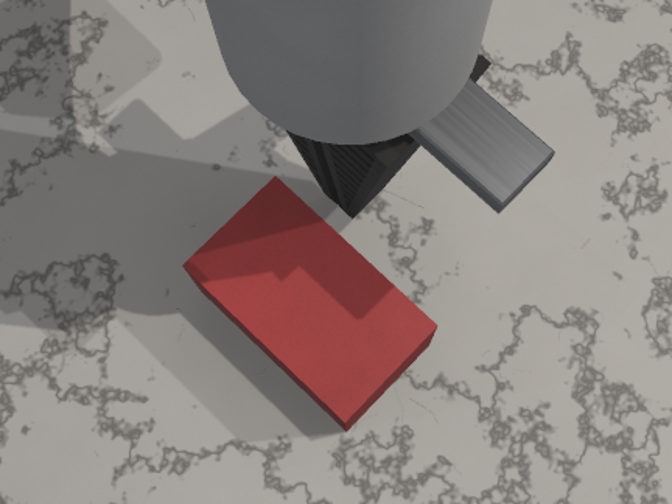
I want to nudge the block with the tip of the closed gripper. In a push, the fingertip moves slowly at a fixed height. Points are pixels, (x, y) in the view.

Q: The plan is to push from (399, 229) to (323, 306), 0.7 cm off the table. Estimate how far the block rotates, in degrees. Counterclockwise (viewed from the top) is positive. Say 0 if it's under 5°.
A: 0
